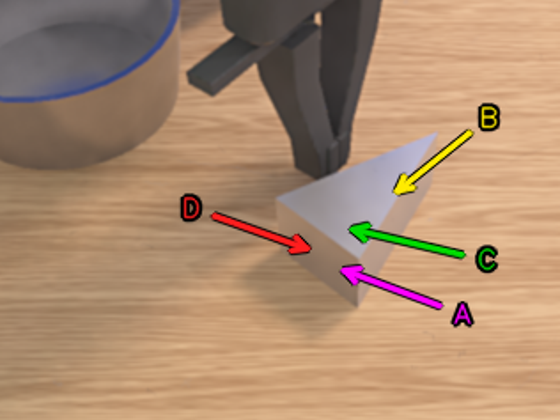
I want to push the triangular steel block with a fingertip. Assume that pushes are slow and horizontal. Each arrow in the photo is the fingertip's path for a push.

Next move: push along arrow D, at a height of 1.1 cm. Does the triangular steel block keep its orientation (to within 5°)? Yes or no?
No
